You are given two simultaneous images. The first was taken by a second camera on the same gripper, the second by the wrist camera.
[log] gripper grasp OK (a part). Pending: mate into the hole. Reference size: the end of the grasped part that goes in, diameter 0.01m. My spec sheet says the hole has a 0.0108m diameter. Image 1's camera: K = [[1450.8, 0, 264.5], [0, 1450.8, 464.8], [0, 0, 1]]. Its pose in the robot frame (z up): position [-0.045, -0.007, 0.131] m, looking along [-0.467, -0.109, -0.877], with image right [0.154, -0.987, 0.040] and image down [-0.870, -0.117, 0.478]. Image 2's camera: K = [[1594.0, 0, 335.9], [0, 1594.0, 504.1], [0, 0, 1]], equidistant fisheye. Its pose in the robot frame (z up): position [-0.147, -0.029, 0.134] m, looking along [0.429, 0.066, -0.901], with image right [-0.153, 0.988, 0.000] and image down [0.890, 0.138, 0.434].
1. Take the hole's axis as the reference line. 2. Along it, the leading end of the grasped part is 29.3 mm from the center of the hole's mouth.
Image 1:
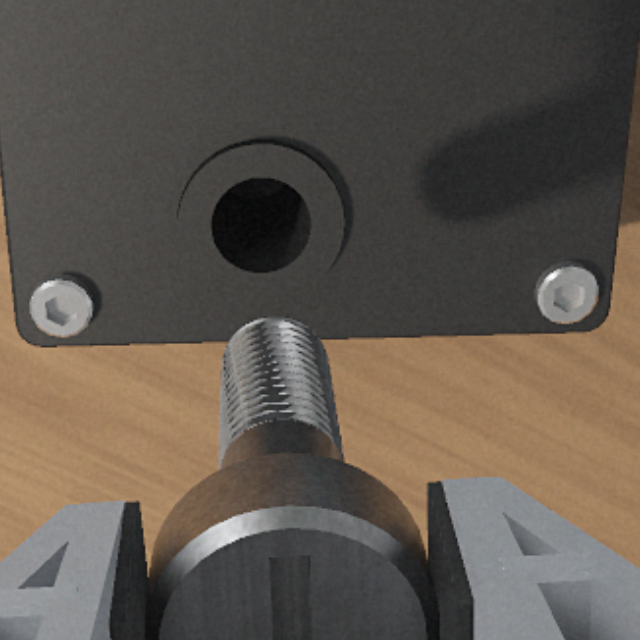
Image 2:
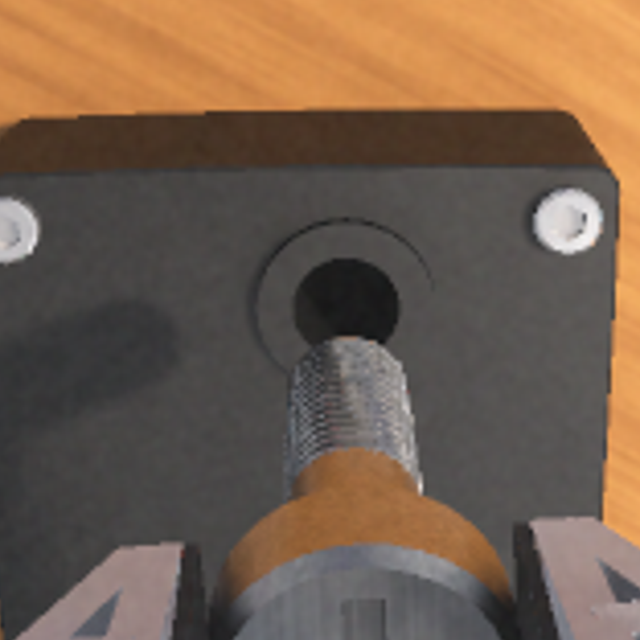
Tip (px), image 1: [274, 363]
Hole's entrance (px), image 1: [261, 225]
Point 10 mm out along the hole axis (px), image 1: [264, 258]
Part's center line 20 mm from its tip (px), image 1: [281, 464]
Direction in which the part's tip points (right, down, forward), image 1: [-0.02, -0.46, 0.89]
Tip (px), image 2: [346, 389]
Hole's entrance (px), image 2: [346, 309]
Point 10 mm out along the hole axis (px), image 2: [346, 342]
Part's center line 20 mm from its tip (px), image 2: [353, 498]
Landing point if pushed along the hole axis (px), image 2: [345, 281]
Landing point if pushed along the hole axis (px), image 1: [262, 251]
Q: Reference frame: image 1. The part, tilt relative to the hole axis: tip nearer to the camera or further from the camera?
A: Further
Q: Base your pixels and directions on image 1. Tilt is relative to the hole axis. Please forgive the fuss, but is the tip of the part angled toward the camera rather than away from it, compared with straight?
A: No
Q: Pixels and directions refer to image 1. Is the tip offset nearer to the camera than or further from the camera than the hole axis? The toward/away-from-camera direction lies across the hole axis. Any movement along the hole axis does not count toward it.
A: Further
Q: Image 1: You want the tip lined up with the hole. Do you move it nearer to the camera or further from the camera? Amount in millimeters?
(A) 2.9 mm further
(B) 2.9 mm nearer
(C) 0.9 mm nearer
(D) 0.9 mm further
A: B
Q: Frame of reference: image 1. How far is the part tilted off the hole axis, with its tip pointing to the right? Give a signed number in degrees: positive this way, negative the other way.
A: 1
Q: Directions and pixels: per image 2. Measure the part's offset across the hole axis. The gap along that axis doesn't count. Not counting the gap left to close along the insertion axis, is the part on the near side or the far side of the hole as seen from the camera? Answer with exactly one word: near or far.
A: near
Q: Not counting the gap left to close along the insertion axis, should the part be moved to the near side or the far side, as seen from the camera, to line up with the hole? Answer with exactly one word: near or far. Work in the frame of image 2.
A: far
